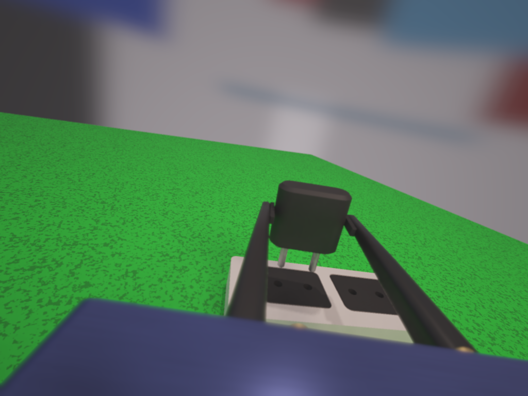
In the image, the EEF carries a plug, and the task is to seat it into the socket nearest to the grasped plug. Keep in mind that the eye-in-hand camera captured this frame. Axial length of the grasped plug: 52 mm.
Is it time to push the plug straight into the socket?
Not yet. Swing the plug's top 2.2 degrees right and 3.1 degrees to the far side, pivoting on its tip. Twist it 6.9 degrees counterclockwise, as seen from its top. Shift the plug 1 mm right and 2 mm to the near side. Then push it straight in.

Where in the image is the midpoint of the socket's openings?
(292, 285)

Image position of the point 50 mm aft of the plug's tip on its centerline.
(315, 191)

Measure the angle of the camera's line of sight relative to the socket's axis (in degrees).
53.3 degrees

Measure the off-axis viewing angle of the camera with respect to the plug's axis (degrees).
54.0 degrees

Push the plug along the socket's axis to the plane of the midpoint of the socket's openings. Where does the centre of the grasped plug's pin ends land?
(291, 282)

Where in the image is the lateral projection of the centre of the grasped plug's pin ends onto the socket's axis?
(297, 270)
